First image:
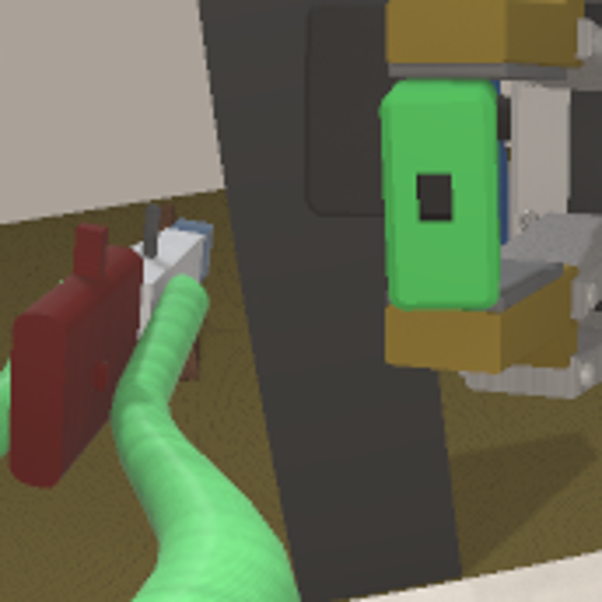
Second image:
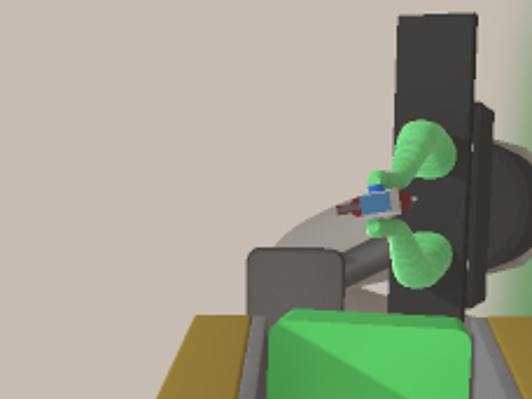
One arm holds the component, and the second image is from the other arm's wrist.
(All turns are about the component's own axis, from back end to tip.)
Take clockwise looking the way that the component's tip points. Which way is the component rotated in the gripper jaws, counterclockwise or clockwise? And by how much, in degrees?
Clockwise, 10 degrees
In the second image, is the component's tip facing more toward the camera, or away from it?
Toward
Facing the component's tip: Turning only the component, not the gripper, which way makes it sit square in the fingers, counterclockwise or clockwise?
Clockwise
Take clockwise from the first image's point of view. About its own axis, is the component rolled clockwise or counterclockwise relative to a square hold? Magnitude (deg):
Clockwise, 10 degrees
